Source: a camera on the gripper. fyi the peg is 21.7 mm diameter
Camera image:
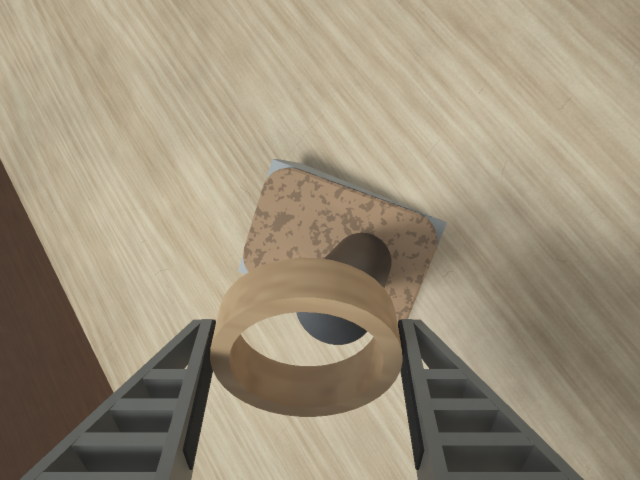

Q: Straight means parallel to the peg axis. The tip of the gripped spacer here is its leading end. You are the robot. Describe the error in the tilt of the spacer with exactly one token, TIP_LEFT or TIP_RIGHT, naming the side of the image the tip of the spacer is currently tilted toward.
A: TIP_LEFT
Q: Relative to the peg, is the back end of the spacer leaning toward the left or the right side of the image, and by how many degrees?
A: Toward the right side, 10.8 degrees
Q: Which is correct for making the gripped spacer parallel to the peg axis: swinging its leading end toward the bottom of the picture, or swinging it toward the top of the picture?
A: down
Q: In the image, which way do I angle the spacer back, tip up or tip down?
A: Tip down
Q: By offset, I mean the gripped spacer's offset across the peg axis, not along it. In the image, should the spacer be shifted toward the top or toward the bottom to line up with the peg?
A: Toward the bottom
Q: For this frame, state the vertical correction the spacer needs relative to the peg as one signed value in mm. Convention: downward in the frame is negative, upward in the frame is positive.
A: -6.1 mm
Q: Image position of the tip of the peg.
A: (334, 305)
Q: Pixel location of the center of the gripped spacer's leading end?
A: (307, 322)
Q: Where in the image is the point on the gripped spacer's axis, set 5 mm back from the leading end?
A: (307, 342)
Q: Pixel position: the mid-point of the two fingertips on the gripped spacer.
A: (307, 329)
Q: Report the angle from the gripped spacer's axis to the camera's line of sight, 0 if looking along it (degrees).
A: 48.7
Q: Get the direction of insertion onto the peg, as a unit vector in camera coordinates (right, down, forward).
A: [0.21, -0.17, 0.96]
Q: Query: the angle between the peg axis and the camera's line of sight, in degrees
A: 20.5
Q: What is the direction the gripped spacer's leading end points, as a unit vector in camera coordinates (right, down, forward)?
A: [0.00, -0.63, 0.78]
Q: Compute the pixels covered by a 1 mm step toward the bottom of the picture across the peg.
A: 3.7
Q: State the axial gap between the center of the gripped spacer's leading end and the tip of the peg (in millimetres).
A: 31.0
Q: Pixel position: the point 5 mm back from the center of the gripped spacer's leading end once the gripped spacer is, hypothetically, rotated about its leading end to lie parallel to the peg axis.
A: (301, 331)
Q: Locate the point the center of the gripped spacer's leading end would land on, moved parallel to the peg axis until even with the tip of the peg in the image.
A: (336, 283)
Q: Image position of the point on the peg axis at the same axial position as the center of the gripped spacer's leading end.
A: (305, 352)
